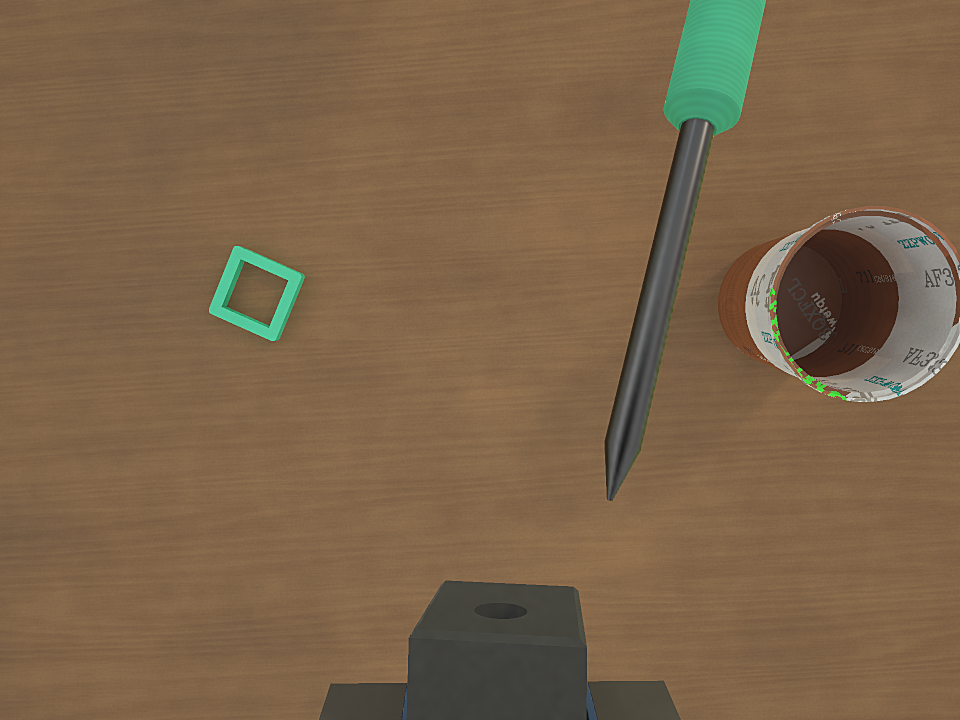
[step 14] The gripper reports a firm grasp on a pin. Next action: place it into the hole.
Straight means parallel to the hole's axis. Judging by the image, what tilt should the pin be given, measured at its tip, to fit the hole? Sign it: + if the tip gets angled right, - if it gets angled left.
14°

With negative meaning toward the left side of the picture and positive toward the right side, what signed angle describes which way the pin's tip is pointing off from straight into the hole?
-14°

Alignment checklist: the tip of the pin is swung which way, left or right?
left

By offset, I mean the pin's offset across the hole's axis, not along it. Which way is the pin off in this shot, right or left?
It's off to the right.

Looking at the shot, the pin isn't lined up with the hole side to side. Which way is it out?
Right

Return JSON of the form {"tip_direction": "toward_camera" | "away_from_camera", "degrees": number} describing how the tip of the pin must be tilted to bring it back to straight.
{"tip_direction": "away_from_camera", "degrees": 11}

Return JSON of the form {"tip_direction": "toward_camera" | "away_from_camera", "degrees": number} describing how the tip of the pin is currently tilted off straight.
{"tip_direction": "toward_camera", "degrees": 11}

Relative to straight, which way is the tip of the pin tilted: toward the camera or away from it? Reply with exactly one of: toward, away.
toward

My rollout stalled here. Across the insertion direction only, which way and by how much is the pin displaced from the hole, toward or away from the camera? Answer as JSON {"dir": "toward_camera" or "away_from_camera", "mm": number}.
{"dir": "away_from_camera", "mm": 7.4}

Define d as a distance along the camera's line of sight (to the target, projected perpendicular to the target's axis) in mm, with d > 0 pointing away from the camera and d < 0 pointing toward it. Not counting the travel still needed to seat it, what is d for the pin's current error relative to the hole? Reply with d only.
7.4
